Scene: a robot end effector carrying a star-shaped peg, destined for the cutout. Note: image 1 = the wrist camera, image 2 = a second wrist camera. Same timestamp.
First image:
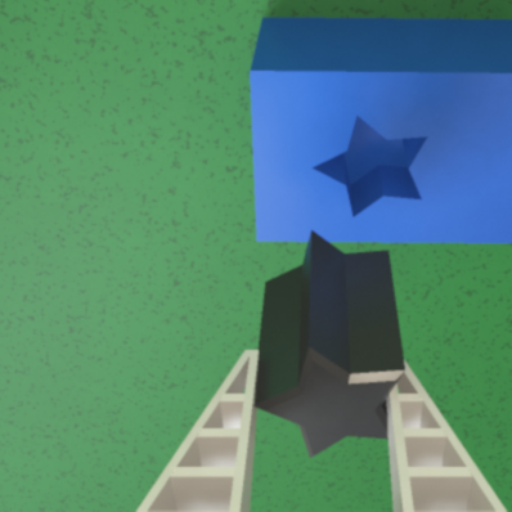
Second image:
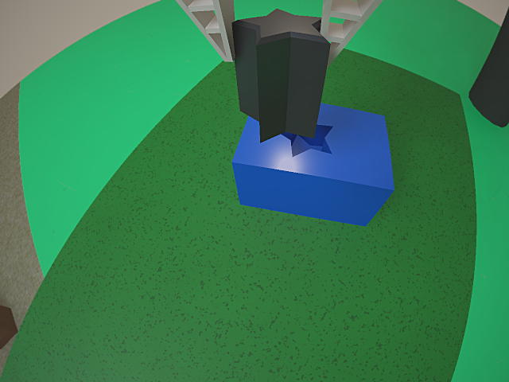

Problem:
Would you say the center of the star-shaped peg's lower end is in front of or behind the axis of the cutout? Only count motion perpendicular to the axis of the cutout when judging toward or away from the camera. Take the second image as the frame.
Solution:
In front

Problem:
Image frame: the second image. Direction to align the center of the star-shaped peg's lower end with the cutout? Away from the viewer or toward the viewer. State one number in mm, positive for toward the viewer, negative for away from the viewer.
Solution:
-16.2
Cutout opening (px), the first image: x=374, y=168
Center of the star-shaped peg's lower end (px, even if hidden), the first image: x=332, y=278
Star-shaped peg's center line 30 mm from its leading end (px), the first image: x=334, y=374
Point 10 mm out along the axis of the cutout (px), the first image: x=377, y=189
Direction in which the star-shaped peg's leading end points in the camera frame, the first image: [0.00, -0.46, 0.89]
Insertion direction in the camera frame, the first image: [0.00, -0.46, 0.89]
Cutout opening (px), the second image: x=306, y=134
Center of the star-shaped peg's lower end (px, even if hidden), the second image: x=281, y=117
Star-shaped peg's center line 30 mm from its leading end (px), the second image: x=283, y=48
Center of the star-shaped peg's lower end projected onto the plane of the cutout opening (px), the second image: x=279, y=157
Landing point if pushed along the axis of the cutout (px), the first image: x=331, y=220

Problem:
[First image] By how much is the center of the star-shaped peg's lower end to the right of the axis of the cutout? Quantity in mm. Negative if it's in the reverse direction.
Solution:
-12.6

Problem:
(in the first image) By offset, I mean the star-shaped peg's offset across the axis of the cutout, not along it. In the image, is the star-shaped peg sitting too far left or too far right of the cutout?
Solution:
Left
